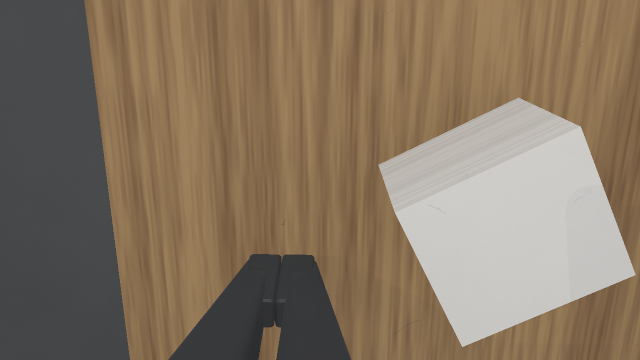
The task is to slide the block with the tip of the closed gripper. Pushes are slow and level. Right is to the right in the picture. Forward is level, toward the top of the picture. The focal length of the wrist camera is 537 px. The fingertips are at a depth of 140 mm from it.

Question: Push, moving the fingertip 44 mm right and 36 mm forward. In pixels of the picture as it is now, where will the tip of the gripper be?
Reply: (464, 130)

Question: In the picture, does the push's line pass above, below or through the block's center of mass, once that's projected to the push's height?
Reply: Above it

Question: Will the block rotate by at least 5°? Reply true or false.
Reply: true

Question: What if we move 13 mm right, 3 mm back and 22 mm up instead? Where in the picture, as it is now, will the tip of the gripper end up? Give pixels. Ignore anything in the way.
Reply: (333, 323)

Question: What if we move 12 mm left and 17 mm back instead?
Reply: (238, 322)
